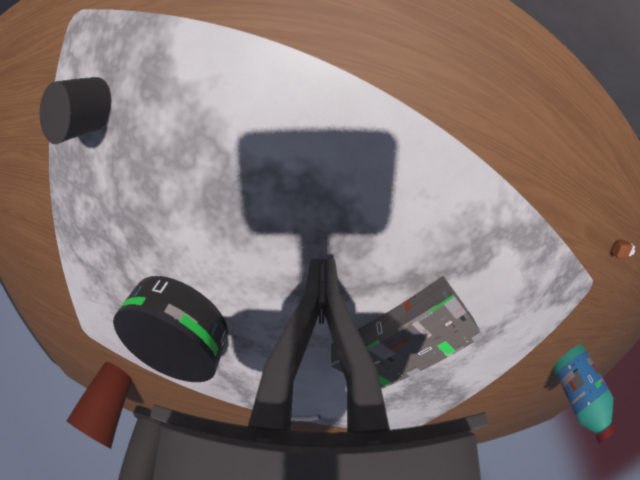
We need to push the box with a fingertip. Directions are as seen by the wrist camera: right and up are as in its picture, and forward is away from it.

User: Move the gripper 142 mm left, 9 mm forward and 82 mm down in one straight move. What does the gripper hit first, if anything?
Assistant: The can
